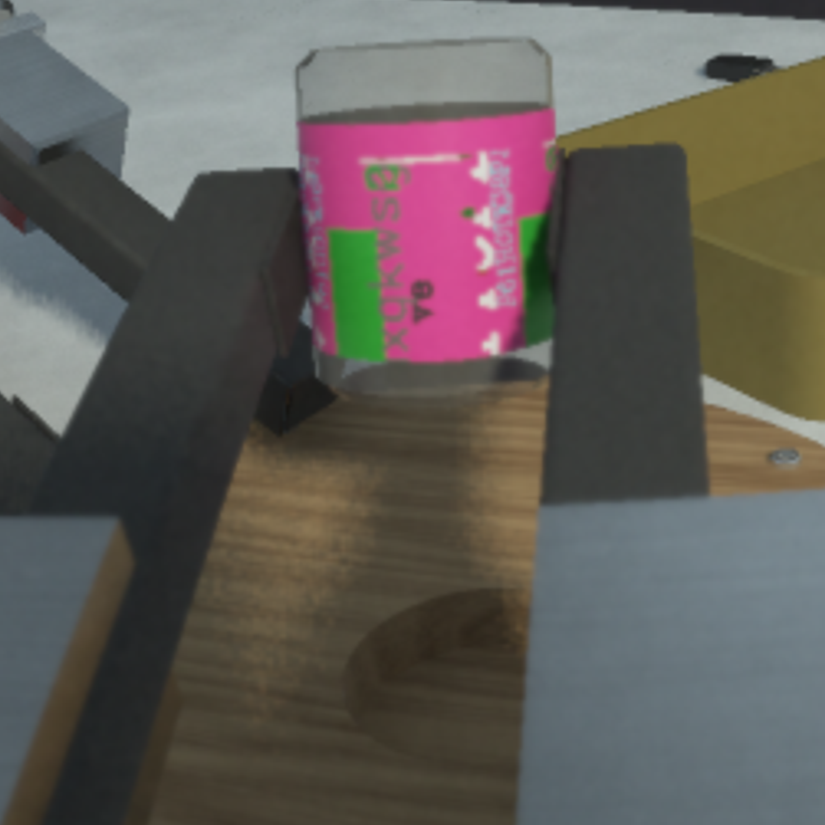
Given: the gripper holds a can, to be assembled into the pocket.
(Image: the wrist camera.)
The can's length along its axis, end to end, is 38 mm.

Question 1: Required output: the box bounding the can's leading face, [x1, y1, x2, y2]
[335, 354, 549, 409]
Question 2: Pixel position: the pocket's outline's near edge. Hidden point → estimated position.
[497, 761]
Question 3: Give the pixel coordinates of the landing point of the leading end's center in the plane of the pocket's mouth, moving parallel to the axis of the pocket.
[482, 662]
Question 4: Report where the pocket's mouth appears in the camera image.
[483, 669]
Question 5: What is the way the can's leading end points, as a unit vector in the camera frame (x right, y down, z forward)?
[0.04, 0.99, 0.11]
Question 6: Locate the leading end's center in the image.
[442, 380]
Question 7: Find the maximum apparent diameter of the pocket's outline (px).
285 px
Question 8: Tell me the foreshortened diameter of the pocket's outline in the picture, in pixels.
173 px
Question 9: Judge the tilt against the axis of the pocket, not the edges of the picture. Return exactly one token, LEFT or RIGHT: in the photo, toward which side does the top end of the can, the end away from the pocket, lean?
RIGHT
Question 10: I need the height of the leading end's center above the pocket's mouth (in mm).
40.8 mm
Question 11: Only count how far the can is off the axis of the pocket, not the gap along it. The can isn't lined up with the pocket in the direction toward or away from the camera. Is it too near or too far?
Too far
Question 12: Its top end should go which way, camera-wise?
Toward the camera.
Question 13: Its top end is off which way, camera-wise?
Away from the camera.
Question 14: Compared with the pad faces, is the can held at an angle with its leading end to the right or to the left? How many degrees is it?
Left, 1 degree
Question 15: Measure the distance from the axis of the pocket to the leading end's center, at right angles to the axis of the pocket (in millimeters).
1.6 mm
